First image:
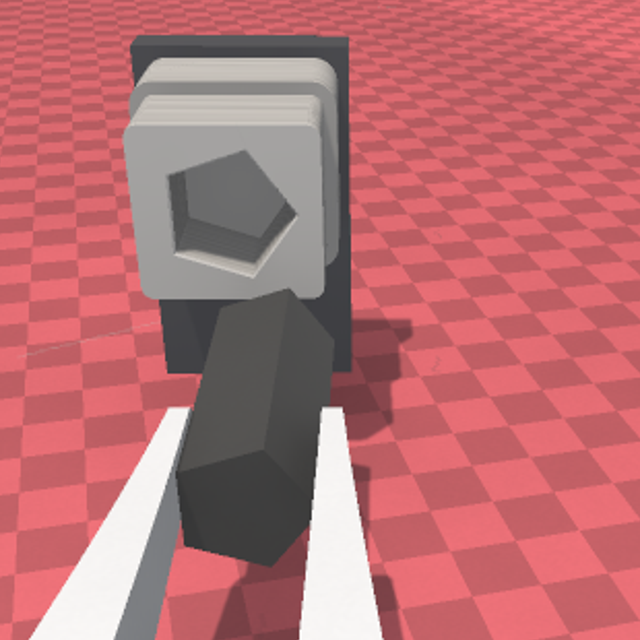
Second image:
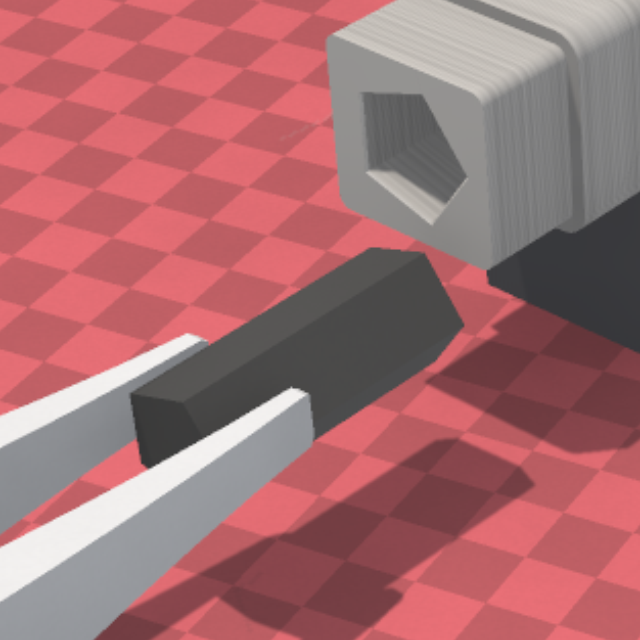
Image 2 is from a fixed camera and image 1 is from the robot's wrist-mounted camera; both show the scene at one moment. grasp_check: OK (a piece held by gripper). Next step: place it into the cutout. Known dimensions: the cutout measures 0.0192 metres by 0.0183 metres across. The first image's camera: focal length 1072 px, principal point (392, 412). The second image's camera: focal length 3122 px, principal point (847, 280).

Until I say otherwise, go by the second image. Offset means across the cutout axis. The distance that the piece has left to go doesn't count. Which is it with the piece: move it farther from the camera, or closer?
Move it closer to the camera, 6.4 mm.
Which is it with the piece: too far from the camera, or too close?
Too far from the camera, 6.4 mm.
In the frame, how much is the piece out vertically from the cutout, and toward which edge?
16.9 mm, toward the bottom edge
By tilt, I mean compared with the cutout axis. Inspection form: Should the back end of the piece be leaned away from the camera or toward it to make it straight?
The back end should be leaned 1.8° toward the camera.
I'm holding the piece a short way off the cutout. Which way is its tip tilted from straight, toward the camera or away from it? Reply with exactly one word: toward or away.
toward
